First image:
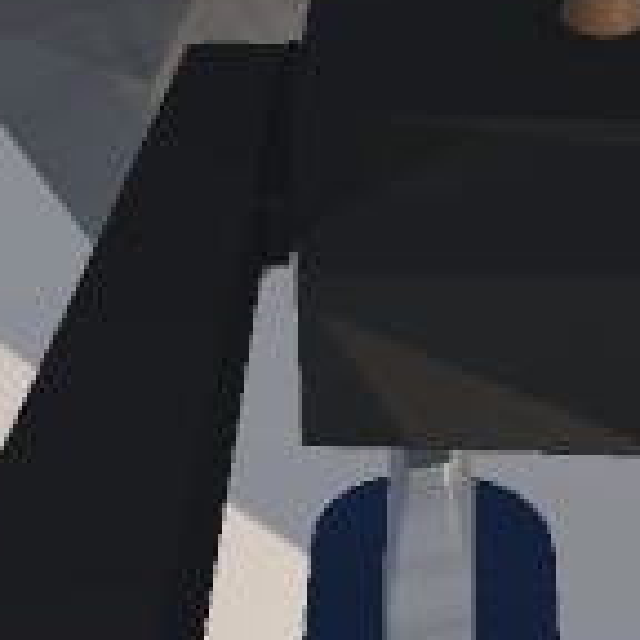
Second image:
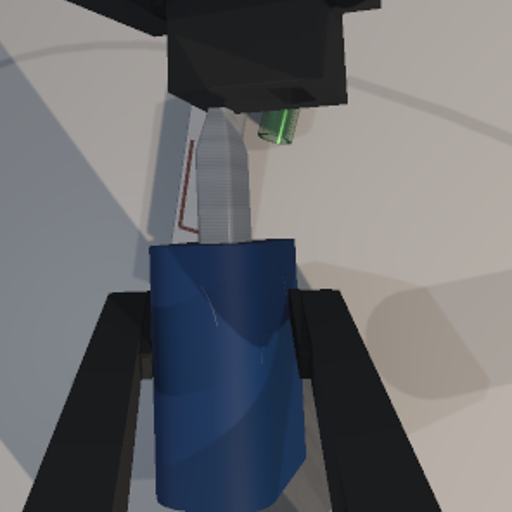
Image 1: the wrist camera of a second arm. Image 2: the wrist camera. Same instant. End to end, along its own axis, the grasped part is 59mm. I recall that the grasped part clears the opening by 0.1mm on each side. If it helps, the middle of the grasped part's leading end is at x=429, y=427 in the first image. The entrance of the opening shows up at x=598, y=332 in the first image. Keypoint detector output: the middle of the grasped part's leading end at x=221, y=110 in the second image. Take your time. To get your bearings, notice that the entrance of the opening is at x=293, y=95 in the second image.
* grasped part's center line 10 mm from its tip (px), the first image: x=429, y=547
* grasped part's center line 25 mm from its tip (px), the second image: x=227, y=259
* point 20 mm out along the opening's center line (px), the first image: x=595, y=576
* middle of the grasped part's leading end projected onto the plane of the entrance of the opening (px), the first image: x=428, y=392
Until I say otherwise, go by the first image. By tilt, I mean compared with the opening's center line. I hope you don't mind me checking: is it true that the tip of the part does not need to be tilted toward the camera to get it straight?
Yes
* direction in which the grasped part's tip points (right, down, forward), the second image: [-0.03, -0.99, 0.15]
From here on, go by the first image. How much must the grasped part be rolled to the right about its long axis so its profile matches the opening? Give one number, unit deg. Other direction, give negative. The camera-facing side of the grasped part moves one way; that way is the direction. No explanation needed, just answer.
-1.4
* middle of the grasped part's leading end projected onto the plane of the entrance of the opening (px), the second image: x=221, y=94
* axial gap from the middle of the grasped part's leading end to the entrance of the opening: 3 mm
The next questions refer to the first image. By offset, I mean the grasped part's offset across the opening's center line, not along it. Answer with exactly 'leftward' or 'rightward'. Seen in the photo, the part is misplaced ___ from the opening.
leftward
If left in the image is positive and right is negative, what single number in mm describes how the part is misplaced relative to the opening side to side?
+11 mm
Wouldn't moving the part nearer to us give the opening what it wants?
No
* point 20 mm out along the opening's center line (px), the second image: x=299, y=212
